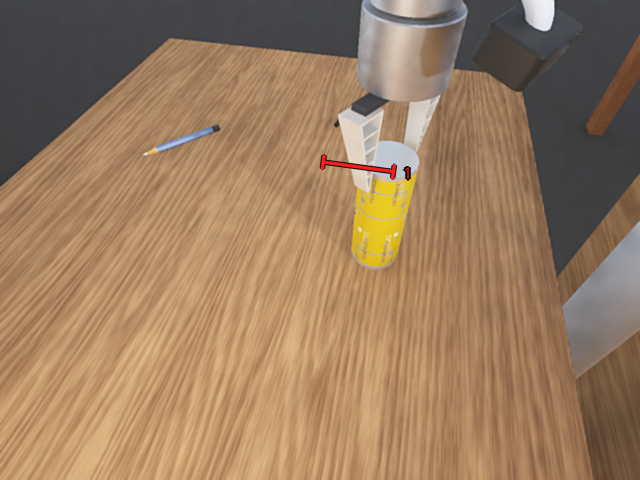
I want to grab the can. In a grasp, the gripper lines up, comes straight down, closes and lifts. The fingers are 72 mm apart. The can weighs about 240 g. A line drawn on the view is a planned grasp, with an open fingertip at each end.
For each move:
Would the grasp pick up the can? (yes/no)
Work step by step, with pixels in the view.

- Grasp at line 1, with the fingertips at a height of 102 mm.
Open fingertips: (323, 162) and (393, 171)
Way in: a finger hits the can at (399, 150).
Answer: no
